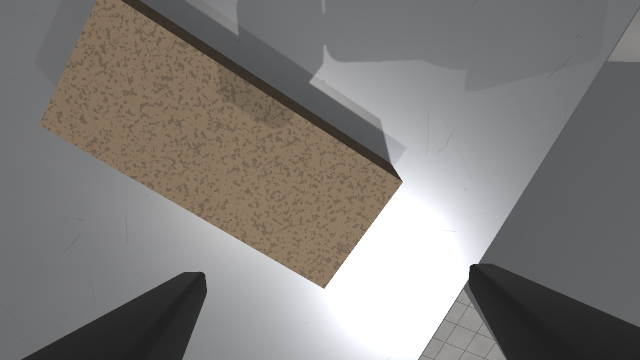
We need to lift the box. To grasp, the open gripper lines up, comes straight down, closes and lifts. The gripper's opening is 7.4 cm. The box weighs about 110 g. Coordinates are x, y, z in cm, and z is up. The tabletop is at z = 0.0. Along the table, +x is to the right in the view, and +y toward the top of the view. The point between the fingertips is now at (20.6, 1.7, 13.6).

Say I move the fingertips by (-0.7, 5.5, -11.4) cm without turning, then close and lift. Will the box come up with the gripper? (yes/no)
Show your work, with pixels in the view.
Open fingertips: (242, 67) and (390, 62)
Their height above the table: 2.2 cm
Way in: a finger hits the box at (227, 75).
Answer: no
